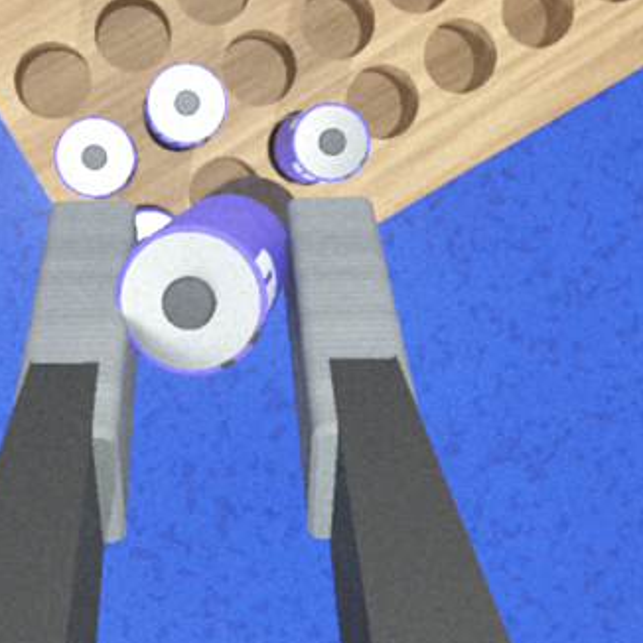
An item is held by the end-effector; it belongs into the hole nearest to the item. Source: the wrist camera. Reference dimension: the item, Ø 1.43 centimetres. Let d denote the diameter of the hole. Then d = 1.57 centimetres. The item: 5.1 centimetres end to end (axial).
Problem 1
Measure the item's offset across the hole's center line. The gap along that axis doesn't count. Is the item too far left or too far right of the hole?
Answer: left

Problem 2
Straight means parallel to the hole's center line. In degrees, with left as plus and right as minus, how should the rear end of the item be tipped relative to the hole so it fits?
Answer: -12°

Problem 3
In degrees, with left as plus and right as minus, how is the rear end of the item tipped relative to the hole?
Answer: +12°

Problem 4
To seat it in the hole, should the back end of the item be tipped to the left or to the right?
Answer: right

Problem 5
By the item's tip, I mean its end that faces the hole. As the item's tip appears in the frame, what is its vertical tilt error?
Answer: Tip tilted up

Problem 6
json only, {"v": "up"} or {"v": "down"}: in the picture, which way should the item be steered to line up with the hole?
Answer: {"v": "up"}

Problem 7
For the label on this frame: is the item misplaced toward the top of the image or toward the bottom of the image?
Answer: Bottom

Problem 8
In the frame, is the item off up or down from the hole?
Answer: down
